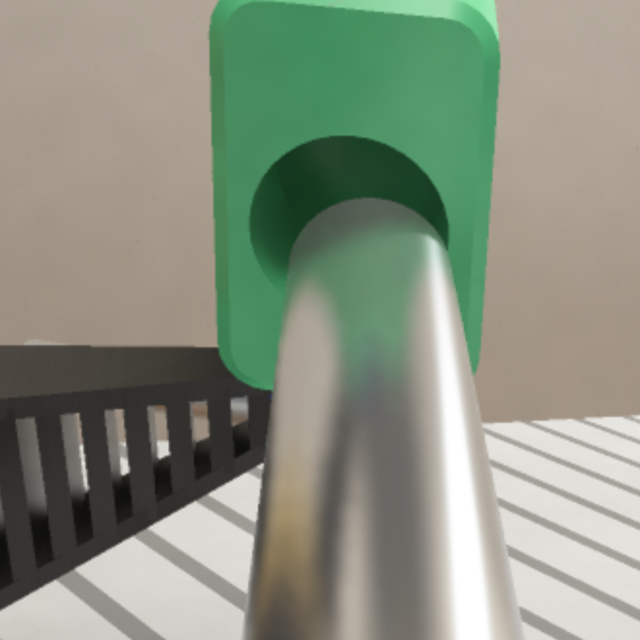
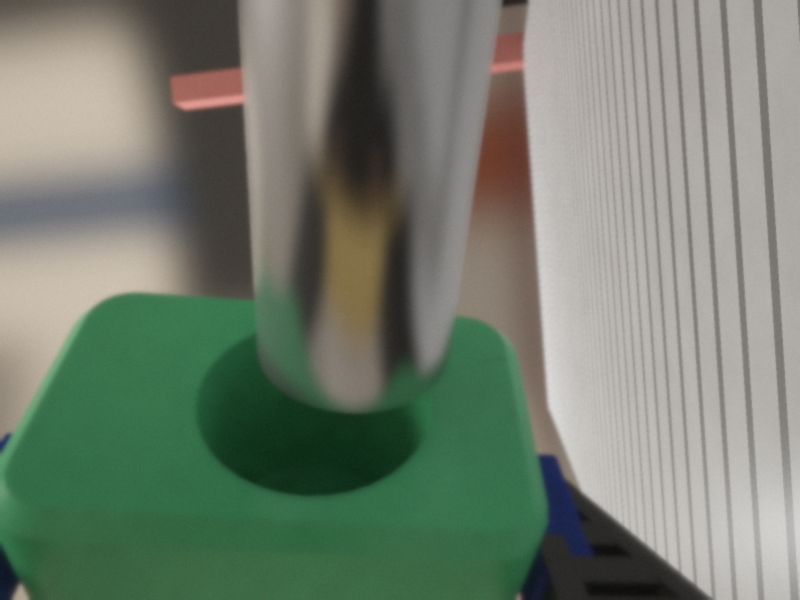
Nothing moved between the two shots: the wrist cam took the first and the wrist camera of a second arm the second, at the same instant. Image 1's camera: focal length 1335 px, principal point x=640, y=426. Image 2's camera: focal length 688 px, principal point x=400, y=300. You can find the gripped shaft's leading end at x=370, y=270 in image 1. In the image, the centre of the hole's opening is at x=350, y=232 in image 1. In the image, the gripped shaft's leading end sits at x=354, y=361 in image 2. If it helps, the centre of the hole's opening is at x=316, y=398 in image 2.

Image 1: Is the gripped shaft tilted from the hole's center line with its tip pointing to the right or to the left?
Left

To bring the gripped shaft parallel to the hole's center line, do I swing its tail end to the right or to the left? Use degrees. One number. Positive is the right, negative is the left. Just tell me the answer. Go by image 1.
-4

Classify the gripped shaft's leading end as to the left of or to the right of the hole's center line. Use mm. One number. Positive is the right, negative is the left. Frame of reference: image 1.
+3.2

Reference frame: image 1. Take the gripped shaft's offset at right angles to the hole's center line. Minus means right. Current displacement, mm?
-3.2 mm

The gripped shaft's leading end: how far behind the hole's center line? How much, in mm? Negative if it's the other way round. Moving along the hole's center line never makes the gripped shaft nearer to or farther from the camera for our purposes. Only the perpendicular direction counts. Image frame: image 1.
+3.1

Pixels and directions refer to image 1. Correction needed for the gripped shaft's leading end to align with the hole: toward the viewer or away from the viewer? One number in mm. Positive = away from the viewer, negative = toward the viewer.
-3.1

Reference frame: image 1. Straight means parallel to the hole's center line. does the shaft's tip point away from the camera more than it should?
yes
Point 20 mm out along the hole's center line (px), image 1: x=335, y=293
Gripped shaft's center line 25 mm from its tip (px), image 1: x=373, y=350
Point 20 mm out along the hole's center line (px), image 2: x=322, y=234
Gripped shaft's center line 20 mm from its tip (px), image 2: x=362, y=181
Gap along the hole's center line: 3.0 mm
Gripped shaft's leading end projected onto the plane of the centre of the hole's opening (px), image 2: x=352, y=381
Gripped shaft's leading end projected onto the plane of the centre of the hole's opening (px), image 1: x=372, y=261
